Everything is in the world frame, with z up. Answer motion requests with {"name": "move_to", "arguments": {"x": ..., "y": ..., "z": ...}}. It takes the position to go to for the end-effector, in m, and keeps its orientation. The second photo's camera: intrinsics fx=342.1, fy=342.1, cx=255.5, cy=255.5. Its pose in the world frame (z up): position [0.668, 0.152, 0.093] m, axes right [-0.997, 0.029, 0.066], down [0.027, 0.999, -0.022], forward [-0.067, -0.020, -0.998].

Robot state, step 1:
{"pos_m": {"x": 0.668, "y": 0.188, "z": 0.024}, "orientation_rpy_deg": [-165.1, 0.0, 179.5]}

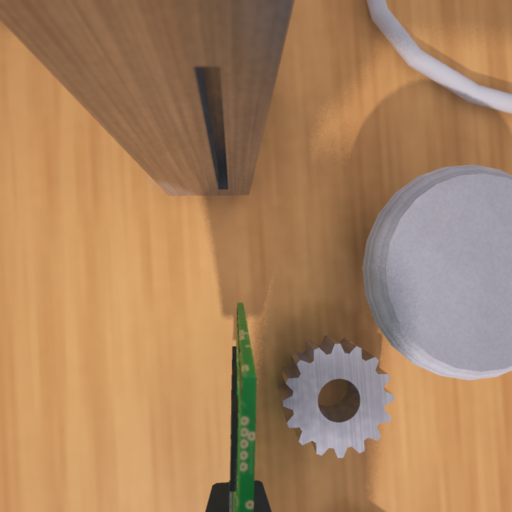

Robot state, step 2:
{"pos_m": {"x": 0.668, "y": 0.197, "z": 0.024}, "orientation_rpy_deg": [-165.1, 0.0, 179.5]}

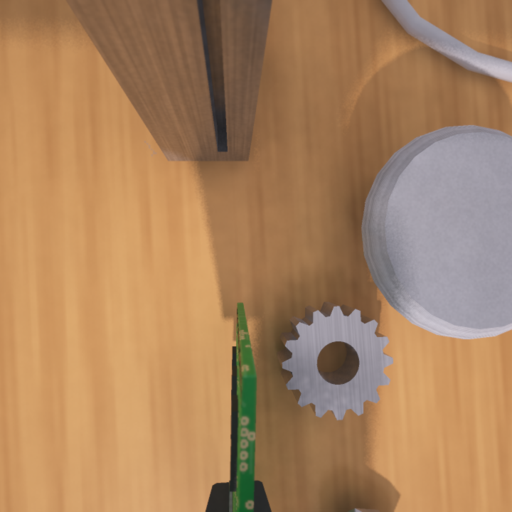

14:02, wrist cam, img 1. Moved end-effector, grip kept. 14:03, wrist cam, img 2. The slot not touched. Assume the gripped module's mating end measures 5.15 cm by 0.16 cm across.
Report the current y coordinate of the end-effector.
0.197 m
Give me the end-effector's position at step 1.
{"x": 0.668, "y": 0.188, "z": 0.024}
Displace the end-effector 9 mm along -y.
{"name": "move_to", "arguments": {"x": 0.668, "y": 0.188, "z": 0.024}}
